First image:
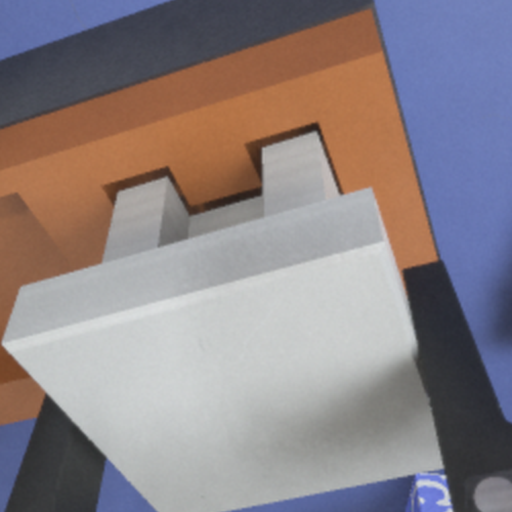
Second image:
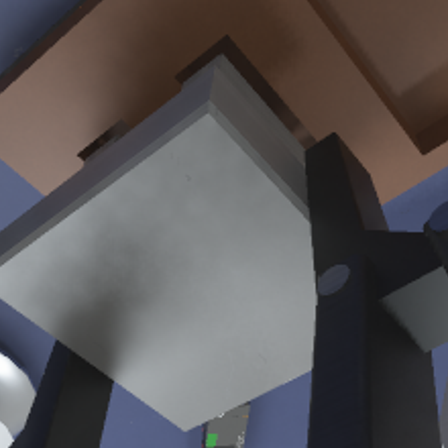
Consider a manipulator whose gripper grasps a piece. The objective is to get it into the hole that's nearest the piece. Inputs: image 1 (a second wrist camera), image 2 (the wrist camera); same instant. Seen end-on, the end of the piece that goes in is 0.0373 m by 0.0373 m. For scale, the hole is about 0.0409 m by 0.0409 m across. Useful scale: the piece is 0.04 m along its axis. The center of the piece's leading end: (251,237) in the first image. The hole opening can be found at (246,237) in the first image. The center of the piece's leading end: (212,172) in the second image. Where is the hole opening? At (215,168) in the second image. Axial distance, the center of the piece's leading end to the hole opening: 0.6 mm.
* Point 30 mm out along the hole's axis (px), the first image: (242,362)
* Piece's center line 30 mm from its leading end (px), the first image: (252,363)
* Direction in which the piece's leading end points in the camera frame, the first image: [-0.02, -0.65, 0.76]
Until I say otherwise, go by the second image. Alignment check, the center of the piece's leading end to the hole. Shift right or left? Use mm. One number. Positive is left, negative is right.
-0.6
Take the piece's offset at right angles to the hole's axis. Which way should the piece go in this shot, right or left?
It should go right.
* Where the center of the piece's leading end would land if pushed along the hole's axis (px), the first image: (251,235)
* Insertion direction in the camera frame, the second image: [0.02, -0.64, 0.76]
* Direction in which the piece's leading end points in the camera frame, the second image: [0.03, -0.65, 0.76]
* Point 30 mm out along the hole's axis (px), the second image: (206,259)
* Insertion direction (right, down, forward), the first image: [0.00, -0.65, 0.76]
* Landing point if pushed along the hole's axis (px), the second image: (212,171)
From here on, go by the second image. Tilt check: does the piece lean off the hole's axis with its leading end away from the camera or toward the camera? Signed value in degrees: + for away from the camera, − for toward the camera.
-1
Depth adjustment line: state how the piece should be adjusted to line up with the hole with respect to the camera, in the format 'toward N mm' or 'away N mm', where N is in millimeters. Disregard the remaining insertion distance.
toward 0.8 mm
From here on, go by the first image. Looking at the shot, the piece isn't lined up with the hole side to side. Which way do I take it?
Left
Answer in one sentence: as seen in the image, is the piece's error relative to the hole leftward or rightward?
Its error is rightward.
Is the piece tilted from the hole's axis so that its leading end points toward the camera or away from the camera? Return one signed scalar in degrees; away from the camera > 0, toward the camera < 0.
0
